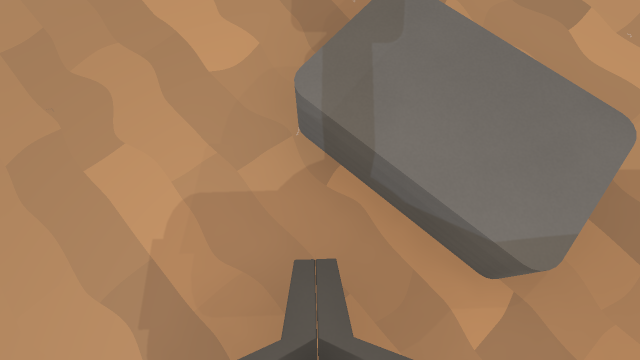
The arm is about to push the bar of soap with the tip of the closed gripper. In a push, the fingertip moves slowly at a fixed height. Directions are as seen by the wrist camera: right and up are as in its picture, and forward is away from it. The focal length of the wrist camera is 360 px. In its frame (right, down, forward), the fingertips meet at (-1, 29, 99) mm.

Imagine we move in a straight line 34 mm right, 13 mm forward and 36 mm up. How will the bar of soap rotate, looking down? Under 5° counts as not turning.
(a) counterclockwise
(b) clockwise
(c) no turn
c
